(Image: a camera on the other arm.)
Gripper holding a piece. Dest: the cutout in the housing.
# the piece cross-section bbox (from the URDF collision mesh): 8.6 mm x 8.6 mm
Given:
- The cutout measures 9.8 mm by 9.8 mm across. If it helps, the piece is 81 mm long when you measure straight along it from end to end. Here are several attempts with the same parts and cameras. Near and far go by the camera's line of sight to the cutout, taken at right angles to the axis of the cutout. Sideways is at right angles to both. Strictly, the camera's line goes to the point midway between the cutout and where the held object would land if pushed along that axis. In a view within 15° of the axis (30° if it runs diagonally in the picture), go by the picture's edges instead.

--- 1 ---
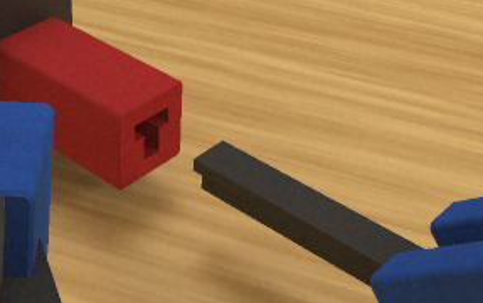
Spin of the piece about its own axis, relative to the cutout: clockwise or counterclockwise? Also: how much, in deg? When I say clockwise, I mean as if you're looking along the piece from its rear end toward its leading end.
0°
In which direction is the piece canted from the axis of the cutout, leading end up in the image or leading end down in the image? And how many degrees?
0°
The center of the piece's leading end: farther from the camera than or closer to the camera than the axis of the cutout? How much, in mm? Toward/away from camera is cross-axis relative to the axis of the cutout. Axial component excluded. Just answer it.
0.0 mm
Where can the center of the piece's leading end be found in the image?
[207, 167]
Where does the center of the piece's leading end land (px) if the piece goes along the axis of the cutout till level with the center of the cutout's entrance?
[151, 136]

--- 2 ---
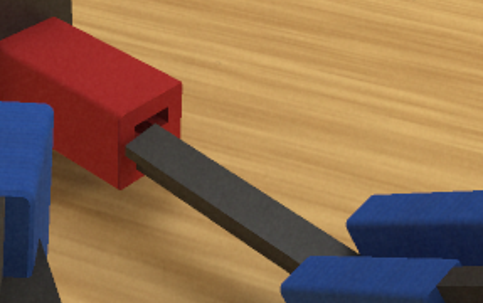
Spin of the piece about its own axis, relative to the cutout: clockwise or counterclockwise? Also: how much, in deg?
Counterclockwise, 8°
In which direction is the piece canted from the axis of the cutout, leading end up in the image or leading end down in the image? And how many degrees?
Up, 3°
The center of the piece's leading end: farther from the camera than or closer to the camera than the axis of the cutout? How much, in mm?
Closer, 3.5 mm
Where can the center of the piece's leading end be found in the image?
[141, 150]
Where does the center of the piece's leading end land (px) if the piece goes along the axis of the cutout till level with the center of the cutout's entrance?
[134, 146]

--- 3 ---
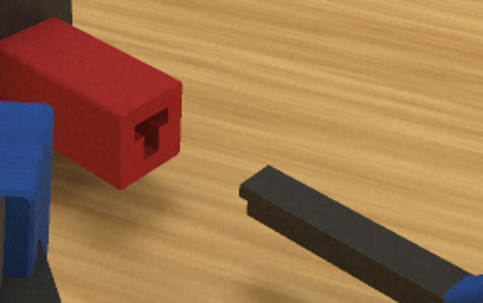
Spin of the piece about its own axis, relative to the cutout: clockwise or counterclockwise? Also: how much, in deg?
0°
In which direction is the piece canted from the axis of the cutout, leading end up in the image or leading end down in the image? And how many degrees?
0°
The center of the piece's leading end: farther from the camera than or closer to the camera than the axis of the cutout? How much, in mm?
Farther, 0.2 mm
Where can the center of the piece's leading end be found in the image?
[252, 192]
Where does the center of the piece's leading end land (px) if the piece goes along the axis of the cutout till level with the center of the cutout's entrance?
[152, 136]
